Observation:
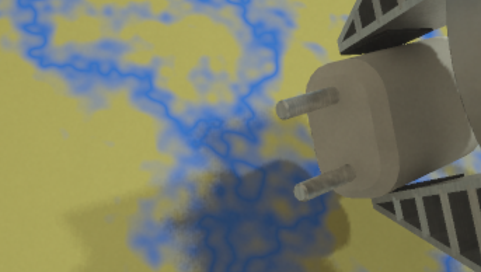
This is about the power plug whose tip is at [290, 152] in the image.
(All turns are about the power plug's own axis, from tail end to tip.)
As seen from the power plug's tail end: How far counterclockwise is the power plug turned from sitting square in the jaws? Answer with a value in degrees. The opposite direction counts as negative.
8
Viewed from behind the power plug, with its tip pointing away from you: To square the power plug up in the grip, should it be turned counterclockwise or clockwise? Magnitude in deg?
8° clockwise
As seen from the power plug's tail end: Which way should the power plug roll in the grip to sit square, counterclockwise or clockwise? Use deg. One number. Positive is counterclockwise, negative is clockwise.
-8
